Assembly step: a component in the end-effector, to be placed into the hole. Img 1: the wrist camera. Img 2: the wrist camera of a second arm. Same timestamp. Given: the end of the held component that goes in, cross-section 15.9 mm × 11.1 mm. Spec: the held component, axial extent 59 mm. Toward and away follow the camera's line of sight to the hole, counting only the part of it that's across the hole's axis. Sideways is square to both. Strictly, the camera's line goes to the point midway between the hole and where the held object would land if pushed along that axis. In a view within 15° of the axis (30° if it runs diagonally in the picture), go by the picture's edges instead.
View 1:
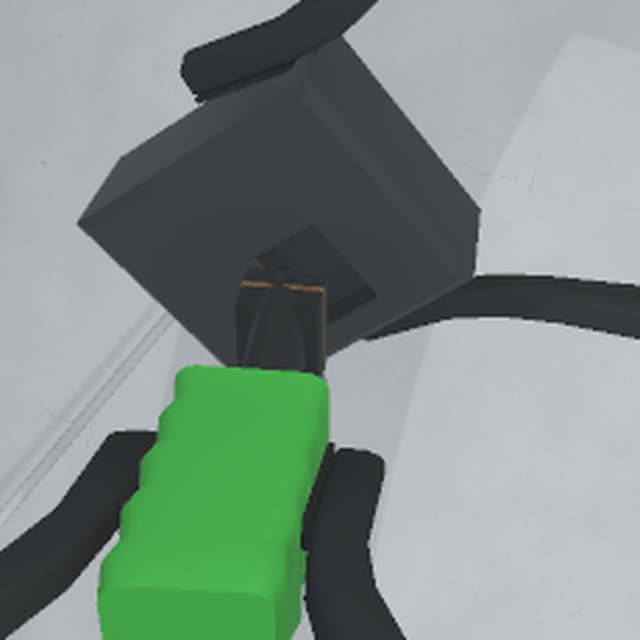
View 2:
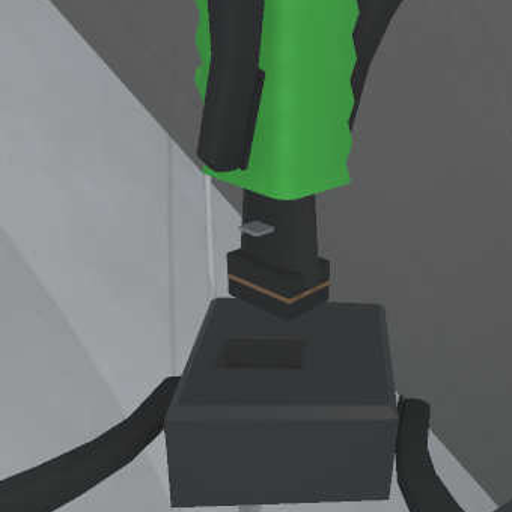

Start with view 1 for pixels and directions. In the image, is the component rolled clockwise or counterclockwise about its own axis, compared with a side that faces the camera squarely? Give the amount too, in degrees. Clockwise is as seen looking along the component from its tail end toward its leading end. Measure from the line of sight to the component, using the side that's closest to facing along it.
Counterclockwise, 13 degrees
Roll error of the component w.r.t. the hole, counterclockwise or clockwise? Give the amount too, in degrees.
Clockwise, 39 degrees
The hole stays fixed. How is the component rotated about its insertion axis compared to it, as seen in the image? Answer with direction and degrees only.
clockwise 39 degrees
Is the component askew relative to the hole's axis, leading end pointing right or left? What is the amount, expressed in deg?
Left, 1 degree
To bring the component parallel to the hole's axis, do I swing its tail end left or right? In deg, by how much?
Left, 1 degree
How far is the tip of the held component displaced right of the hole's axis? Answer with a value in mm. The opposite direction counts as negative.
-2
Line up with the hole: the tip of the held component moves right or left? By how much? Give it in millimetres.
Right, 2 mm
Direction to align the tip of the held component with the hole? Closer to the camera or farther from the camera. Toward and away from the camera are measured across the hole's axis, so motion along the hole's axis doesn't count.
Farther
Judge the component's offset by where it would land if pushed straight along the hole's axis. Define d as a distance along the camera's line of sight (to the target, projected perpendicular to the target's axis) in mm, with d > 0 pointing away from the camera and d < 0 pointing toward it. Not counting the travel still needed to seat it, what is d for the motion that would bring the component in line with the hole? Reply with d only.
2
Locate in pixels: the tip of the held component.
[289, 312]
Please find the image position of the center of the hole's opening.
[317, 278]
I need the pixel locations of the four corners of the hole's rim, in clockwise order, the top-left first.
[254, 259], [312, 225], [378, 297], [321, 329]
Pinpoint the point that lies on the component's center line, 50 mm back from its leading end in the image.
[210, 585]
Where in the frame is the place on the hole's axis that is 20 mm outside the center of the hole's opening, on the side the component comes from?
[293, 358]
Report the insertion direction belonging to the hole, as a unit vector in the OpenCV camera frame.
[-0.03, -0.55, 0.84]
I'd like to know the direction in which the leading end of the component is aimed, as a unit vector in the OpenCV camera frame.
[-0.04, -0.55, 0.83]
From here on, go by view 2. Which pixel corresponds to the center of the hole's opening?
[262, 352]
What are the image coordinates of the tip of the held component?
[279, 299]
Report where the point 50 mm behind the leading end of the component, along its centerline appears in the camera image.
[278, 33]
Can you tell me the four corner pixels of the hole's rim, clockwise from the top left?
[225, 336], [303, 338], [300, 368], [215, 366]
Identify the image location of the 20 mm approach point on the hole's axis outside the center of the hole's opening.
[262, 265]
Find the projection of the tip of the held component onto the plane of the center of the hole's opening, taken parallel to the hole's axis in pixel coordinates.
[278, 353]
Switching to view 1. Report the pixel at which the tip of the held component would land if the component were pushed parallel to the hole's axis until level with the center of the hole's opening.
[305, 263]
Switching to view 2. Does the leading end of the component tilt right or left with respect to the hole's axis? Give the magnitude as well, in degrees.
Right, 1 degree
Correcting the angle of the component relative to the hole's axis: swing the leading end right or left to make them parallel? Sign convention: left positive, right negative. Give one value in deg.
1
